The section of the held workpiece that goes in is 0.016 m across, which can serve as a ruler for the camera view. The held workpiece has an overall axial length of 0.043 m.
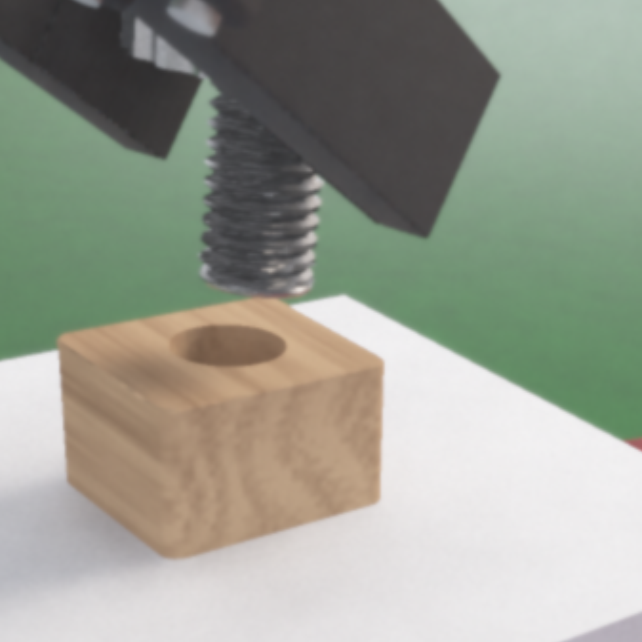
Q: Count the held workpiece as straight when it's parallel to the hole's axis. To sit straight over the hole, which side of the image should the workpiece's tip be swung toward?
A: Right

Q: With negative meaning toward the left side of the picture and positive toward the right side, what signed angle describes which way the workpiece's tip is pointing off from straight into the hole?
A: -5°

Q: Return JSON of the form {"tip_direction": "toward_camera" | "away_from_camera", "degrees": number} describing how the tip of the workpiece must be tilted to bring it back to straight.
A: {"tip_direction": "away_from_camera", "degrees": 3}

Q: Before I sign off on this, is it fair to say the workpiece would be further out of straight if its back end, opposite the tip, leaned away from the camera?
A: Yes

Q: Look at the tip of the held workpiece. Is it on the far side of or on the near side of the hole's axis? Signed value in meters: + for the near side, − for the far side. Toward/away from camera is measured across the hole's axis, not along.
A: 0.003

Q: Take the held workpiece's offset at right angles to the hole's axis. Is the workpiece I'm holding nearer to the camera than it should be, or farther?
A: It's nearer than it should be.
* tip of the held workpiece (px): [255, 283]
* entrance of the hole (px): [228, 345]
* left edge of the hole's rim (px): [168, 344]
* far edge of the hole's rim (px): [228, 324]
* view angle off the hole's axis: 69 deg
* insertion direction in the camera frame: [-0.08, 0.87, 0.48]
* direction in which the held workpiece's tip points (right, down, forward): [-0.16, 0.90, 0.41]
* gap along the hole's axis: 0.010 m
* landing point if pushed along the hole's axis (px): [256, 354]
